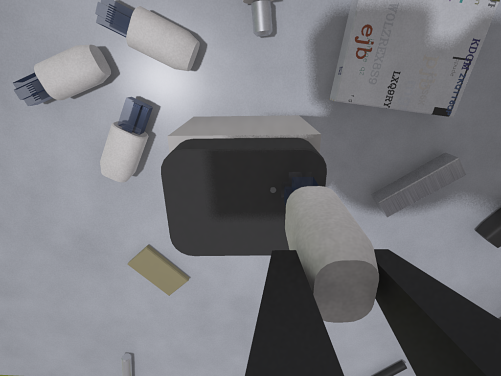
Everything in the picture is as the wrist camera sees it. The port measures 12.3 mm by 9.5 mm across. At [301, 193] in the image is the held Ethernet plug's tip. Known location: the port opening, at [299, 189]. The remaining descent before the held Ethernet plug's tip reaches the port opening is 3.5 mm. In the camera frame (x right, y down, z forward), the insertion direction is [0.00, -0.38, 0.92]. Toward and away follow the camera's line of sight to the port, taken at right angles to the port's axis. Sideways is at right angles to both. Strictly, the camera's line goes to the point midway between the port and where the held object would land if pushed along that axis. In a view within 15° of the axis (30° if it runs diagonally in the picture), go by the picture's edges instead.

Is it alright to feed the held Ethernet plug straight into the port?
Yes. It's lined up and straight, so slide it straight in.
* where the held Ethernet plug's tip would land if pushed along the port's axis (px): [299, 189]
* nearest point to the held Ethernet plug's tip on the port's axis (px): [300, 193]
